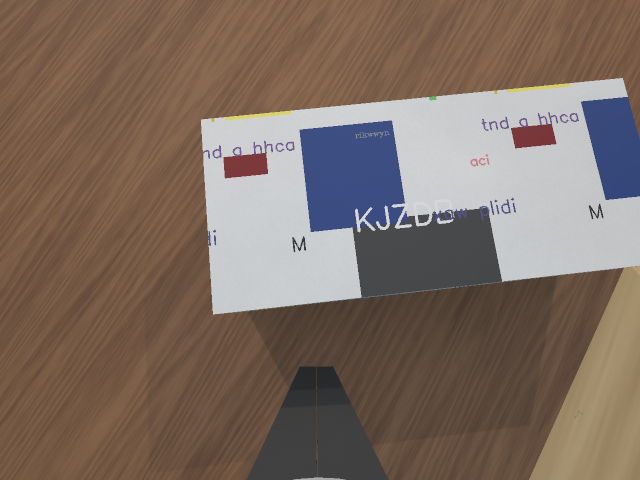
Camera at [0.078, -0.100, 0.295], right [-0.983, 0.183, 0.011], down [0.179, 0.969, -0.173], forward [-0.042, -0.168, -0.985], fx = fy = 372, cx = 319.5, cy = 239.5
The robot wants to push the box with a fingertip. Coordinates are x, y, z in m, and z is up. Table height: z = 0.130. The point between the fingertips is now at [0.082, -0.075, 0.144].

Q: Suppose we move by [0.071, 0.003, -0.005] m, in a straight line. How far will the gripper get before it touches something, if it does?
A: All the way

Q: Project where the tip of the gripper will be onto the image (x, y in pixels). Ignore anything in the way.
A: [139, 414]
